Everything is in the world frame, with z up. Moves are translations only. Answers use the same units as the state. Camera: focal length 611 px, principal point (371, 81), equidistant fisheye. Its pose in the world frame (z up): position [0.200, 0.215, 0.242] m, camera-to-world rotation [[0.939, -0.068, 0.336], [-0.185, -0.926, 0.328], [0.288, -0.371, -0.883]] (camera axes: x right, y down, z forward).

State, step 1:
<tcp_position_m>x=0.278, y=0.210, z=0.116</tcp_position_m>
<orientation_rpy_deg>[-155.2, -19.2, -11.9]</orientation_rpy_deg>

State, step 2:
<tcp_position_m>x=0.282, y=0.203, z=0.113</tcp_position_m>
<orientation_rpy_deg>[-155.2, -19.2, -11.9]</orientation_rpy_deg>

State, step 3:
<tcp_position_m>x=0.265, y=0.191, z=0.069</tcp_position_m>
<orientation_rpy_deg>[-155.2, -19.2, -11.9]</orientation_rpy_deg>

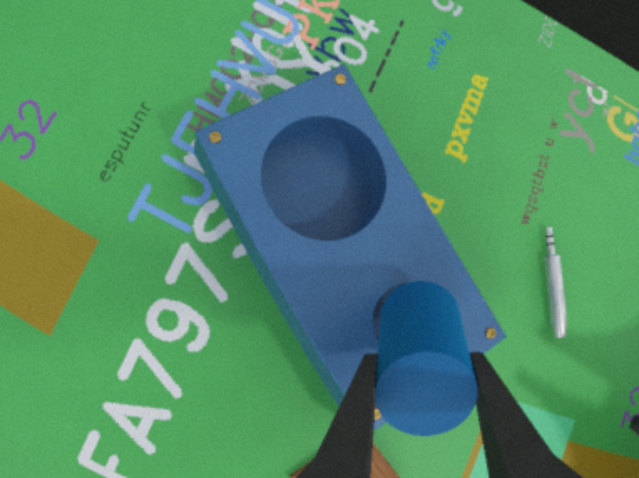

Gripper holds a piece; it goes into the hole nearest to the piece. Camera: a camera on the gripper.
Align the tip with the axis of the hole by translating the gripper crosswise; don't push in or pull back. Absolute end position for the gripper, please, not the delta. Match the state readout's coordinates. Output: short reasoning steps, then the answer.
Now at x=0.265, y=0.191, z=0.069
Move by x=0.000, y=-0.001, z=0.000
x: 0.265 + 0.000 = 0.265
y: 0.191 - 0.001 = 0.190
z: 0.069 + 0.000 = 0.069
=> x=0.265, y=0.190, z=0.069
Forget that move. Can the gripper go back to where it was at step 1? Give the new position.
x=0.278, y=0.210, z=0.116
